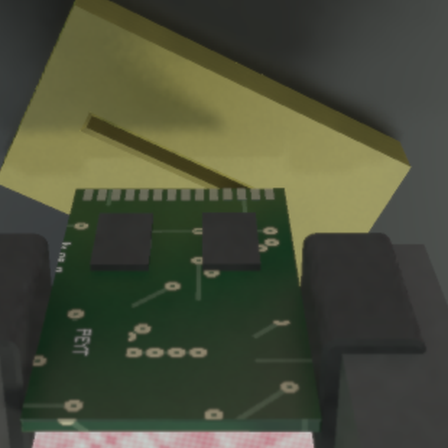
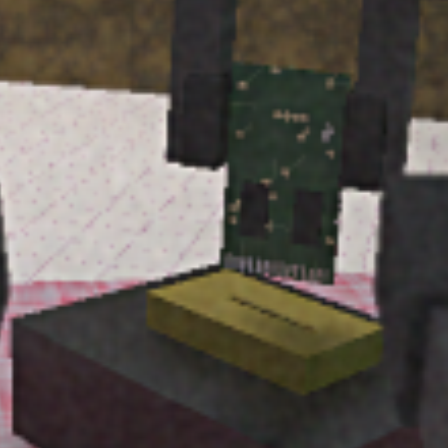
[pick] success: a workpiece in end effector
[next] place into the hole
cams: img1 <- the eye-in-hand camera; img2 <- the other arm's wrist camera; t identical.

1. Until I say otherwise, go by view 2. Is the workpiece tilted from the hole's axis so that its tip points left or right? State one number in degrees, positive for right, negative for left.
0
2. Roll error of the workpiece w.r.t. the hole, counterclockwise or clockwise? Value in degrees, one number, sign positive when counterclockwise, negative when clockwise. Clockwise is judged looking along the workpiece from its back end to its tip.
27
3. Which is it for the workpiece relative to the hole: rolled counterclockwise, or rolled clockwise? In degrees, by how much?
27° counterclockwise
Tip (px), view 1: (180, 192)
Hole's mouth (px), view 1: (180, 164)
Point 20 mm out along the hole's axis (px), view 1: (178, 224)
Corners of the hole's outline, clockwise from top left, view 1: (91, 117), (271, 199), (264, 210), (85, 129)
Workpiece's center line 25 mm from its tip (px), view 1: (176, 279)
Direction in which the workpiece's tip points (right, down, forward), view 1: [0.01, -0.49, 0.87]
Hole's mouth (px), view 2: (274, 313)
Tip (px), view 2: (276, 276)
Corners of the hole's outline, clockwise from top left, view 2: (228, 297), (234, 296), (322, 330), (316, 332)
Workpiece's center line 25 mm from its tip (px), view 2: (283, 182)
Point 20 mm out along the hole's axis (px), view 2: (279, 240)
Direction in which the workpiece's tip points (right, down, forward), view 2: [-0.06, 0.96, 0.27]
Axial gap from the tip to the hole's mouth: 10.4 mm
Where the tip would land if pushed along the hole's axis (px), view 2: (273, 313)
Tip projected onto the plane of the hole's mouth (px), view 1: (180, 163)
